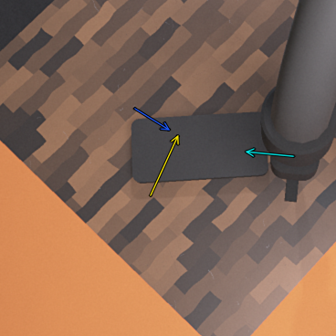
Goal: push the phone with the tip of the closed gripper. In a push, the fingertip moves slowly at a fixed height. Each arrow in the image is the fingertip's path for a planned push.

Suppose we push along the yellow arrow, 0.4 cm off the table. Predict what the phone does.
It slides, and turns clockwise by about 35° (seen from above).
